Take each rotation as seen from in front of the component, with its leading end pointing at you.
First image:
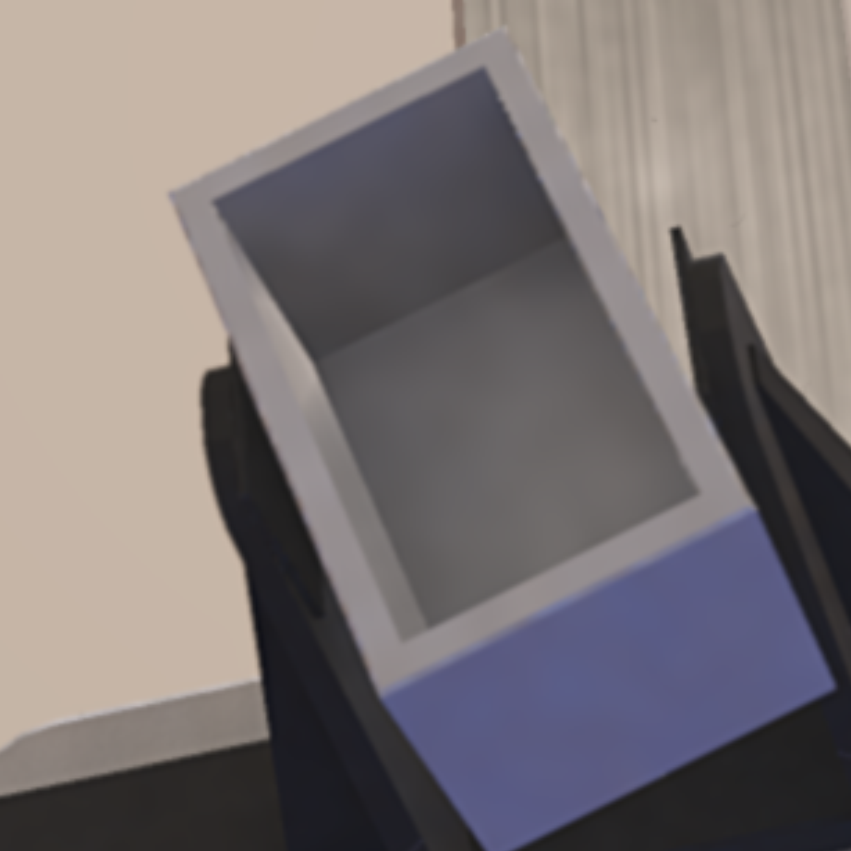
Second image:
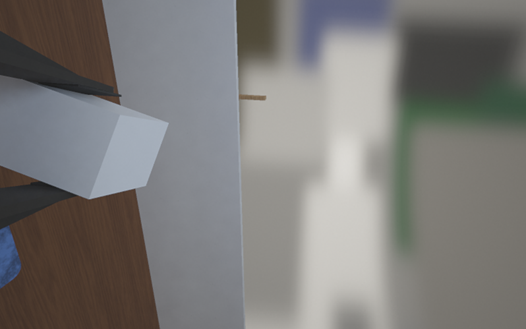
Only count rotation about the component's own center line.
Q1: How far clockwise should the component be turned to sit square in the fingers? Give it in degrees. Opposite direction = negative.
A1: 15.6

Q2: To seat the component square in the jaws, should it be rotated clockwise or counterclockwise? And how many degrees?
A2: clockwise, 15.6 degrees
